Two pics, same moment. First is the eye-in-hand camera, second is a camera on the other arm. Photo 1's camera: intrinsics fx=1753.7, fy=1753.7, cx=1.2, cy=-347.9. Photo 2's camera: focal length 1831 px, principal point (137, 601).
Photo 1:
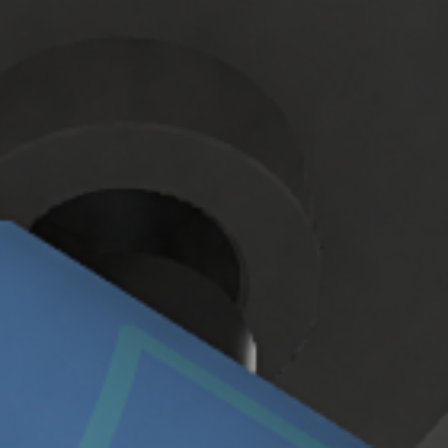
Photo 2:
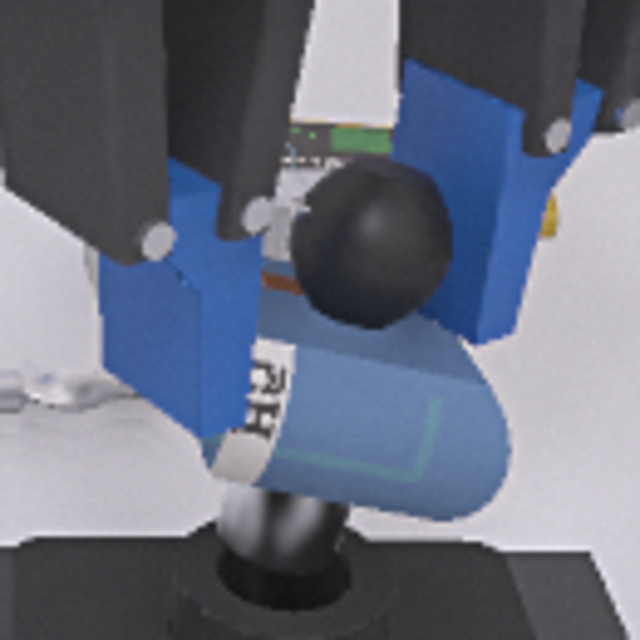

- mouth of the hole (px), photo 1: (125, 286)
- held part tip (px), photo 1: (147, 335)
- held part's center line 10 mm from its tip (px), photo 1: (123, 424)
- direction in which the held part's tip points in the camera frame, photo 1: [0.27, -0.39, 0.88]
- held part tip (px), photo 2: (274, 545)
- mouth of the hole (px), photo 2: (285, 569)
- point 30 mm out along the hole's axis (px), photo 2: (305, 403)
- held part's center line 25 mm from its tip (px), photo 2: (320, 399)
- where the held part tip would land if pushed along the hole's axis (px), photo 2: (271, 569)
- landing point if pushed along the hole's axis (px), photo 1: (145, 297)
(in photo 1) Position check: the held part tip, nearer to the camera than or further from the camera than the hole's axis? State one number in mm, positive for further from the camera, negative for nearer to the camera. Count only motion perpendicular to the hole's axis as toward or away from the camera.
1
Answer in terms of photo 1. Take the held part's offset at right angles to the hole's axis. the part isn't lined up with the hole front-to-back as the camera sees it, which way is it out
back, away from the camera
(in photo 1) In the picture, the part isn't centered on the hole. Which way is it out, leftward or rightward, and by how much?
Rightward, 2 mm
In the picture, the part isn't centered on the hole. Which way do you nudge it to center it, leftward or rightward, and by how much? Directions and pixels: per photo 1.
Leftward, 2 mm
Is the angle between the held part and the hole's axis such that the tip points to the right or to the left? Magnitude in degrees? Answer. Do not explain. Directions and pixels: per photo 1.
14 degrees right
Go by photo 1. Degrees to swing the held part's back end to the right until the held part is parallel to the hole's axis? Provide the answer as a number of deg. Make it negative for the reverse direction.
14
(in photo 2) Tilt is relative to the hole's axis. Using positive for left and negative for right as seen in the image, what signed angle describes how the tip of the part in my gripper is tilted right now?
10°
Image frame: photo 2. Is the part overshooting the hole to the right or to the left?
left
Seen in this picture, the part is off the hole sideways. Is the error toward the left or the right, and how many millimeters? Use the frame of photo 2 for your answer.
Toward the left, 2 mm
